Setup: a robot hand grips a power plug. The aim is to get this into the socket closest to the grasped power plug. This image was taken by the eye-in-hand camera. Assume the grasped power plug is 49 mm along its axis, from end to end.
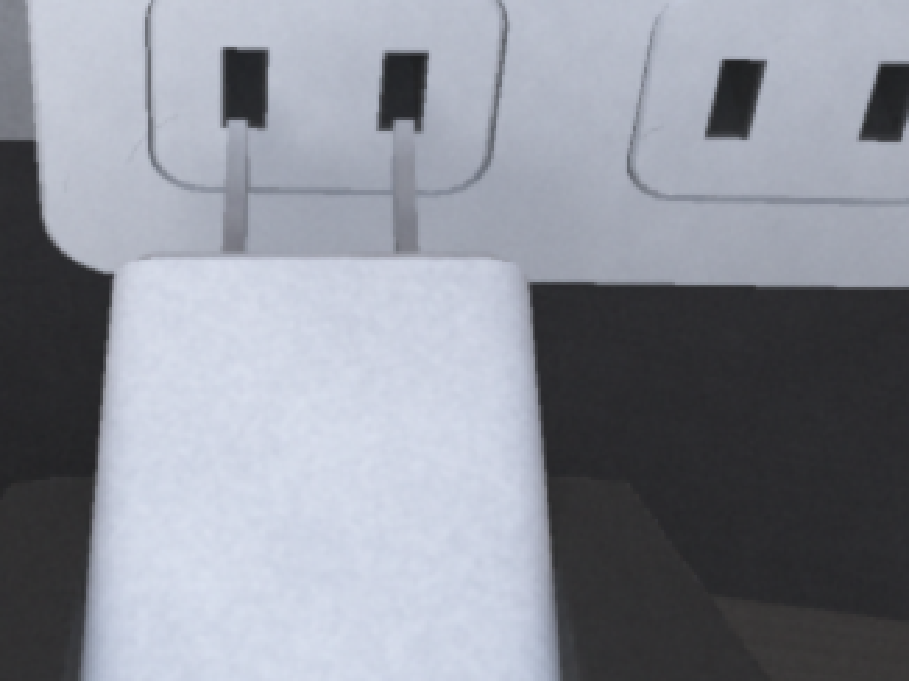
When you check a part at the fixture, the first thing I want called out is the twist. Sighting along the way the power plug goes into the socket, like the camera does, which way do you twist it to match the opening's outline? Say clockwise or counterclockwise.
clockwise
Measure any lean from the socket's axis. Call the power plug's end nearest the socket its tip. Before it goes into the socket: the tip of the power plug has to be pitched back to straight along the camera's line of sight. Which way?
Away from the lens
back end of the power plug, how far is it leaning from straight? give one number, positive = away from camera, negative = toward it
+9°
